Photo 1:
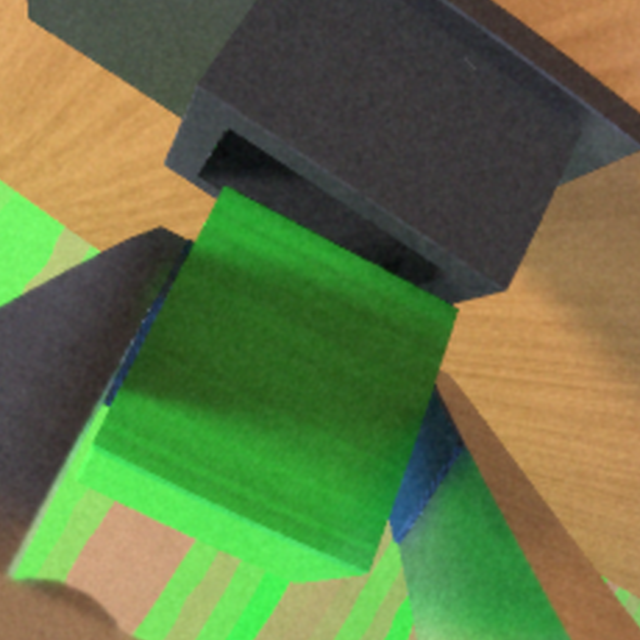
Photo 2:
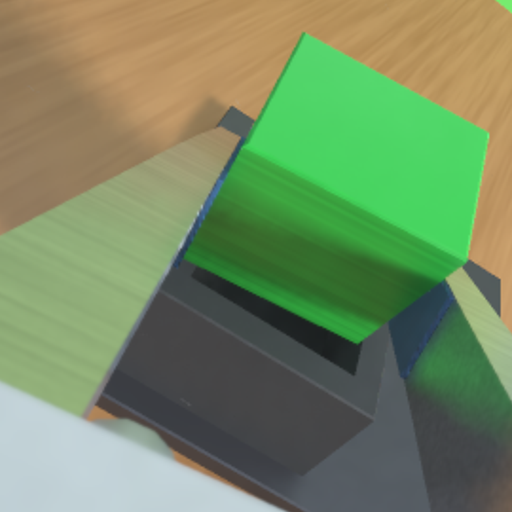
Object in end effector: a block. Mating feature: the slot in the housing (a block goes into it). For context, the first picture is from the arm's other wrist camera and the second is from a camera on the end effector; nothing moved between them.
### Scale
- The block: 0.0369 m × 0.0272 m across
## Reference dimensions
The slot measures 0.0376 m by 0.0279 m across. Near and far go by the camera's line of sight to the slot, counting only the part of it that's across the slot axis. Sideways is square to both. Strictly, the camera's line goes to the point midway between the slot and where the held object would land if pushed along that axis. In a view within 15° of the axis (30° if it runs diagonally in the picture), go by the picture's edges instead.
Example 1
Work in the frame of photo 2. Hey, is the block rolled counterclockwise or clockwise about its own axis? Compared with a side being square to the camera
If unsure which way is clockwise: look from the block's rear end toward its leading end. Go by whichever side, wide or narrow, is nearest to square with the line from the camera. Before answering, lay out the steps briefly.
Across its leading end, its midline runs from (214, 204) to (370, 283)
Square to the camera, that would run from (226, 188) to (362, 301)
So it's rolled about 15° counterclockwise
So: Counterclockwise
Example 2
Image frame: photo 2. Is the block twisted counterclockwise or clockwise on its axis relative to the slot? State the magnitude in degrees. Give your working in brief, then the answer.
Across its leading end, its midline runs from (214, 204) to (370, 283)
Matched to the slot, that would run from (216, 200) to (369, 287)
So it's rolled about 3° counterclockwise
So: Counterclockwise, 3 degrees
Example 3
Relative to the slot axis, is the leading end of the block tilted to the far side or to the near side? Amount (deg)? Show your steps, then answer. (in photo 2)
If it were straight, the block would be seen about 47° from end-on
It's seen about 32° from end-on
Its rear end leans 47 - 32 = 15° to the near side, so its leading end points to the far side
So: Far side, 15 degrees
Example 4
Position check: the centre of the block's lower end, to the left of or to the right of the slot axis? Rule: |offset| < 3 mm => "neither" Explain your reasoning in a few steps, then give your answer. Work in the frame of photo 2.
Leading end at (293, 244), slot at (293, 276)
Gap along the axis ≈ 8.1 mm
Pushed straight in, it lands at (275, 266)
Its miss has a component of 20.6 px left
Scale that way ≈ 4.79 px/mm
Offset = 20.6 / 4.79 = 4.3 mm
So: Left
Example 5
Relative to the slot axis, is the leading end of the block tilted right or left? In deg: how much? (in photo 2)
0 degrees
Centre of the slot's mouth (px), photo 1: (314, 221)
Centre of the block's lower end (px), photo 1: (313, 281)
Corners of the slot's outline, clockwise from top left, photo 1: (226, 126), (451, 275), (383, 297), (197, 176)
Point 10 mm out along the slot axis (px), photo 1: (281, 276)
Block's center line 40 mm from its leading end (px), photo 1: (207, 526)
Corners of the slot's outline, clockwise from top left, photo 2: (240, 189), (377, 276), (354, 376), (190, 276)
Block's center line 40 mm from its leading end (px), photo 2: (380, 137)
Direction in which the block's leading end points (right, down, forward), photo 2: [-0.38, 0.56, 0.74]
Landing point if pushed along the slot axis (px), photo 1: (339, 237)
